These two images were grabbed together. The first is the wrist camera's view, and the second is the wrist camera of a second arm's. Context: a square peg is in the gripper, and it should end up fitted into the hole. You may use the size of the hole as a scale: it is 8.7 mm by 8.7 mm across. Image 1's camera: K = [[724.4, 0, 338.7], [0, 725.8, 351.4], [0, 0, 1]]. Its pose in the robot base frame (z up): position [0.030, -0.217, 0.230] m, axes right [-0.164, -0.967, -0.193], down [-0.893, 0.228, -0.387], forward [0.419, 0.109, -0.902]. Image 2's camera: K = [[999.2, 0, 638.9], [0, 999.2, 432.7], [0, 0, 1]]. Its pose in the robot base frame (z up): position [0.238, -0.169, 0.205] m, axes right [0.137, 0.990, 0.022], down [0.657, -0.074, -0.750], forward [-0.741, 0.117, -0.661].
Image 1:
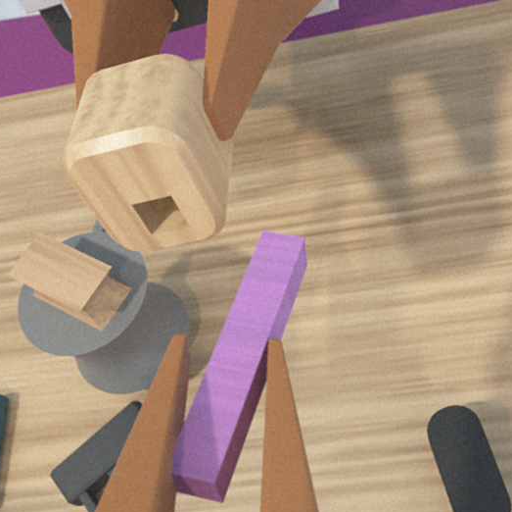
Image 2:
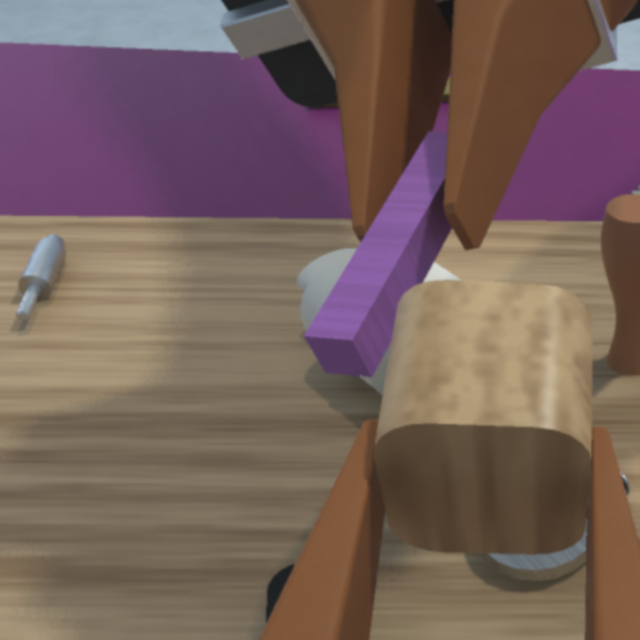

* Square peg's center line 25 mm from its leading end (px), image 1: (246, 351)
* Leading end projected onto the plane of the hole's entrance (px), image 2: (330, 396)
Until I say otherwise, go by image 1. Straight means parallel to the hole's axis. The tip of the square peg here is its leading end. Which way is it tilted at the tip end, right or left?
right
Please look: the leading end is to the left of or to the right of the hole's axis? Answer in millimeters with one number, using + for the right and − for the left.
25.2
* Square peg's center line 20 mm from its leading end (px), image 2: (388, 268)
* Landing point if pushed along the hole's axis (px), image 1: (286, 220)
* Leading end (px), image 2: (338, 357)
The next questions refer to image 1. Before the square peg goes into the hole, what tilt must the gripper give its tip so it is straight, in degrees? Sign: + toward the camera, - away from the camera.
-6°
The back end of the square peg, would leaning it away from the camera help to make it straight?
No
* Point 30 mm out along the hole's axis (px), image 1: (139, 333)
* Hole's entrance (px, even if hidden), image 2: (490, 366)
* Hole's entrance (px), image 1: (160, 215)
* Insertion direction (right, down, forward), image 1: [-0.02, -0.81, 0.59]
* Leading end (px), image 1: (285, 248)
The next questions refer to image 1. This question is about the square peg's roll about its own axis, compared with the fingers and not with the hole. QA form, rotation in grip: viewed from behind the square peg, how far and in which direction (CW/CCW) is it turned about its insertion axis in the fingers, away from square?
7° CCW
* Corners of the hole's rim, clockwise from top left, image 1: (131, 204), (171, 195), (189, 226), (151, 234)
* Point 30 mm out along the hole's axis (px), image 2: (502, 225)
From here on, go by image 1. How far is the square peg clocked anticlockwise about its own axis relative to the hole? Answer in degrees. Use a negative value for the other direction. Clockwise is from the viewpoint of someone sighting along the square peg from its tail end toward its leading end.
-14
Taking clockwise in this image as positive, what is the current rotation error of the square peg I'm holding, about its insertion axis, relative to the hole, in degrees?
+14°
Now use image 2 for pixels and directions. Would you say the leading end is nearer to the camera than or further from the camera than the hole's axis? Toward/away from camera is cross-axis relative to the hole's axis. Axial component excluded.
Further
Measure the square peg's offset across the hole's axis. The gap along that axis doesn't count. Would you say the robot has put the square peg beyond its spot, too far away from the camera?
Yes
